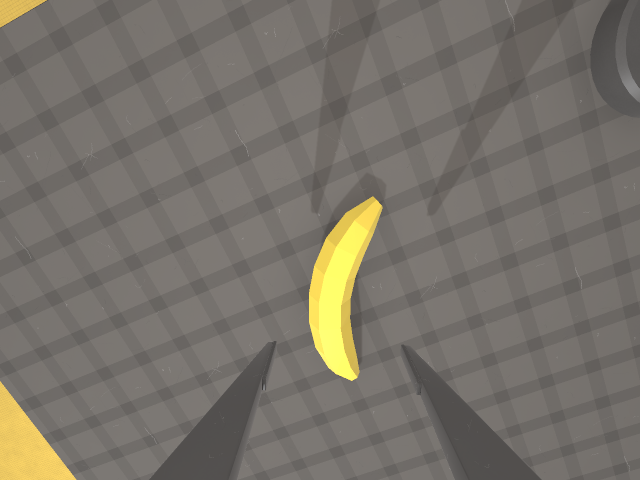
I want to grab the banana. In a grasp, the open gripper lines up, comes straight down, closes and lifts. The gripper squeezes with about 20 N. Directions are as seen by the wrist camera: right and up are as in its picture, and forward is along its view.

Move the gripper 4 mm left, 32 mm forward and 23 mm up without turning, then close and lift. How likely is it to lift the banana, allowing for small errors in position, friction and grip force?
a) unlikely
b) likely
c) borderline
c

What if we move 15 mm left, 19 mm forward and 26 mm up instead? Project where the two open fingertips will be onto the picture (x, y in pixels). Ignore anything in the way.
[259, 297] and [370, 300]

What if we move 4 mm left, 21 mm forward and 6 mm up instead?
[275, 326] and [385, 329]
